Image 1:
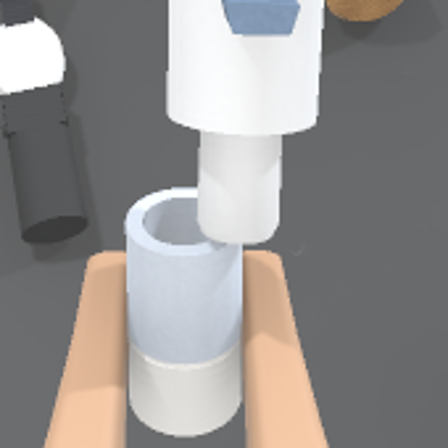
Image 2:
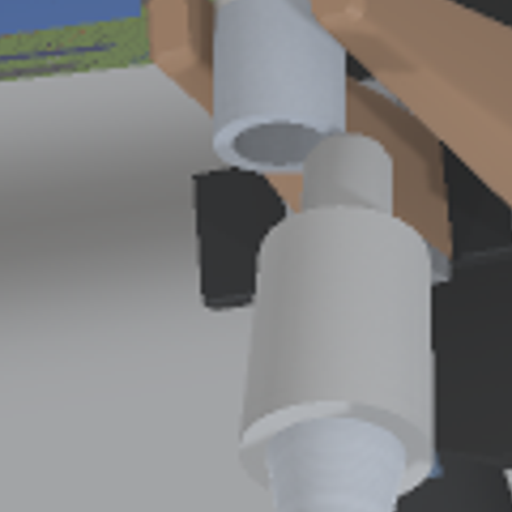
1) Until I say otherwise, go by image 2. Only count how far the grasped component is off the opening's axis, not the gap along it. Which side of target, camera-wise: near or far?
Far.

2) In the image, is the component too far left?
No

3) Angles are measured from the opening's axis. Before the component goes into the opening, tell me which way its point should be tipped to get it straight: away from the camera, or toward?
Toward

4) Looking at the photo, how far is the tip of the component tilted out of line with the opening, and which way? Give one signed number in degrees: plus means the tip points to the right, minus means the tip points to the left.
3°

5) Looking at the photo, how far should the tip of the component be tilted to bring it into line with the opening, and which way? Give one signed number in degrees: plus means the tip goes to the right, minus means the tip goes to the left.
-3°
